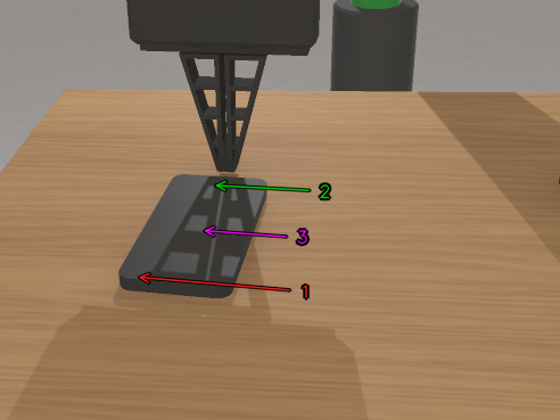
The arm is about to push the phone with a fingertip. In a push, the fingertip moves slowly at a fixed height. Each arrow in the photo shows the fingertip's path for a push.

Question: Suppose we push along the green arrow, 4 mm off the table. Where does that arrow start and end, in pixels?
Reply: From (309, 190) to (216, 185)

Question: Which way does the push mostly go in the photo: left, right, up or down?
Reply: left

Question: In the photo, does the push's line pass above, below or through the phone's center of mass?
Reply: Above it

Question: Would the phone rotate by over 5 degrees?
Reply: Yes
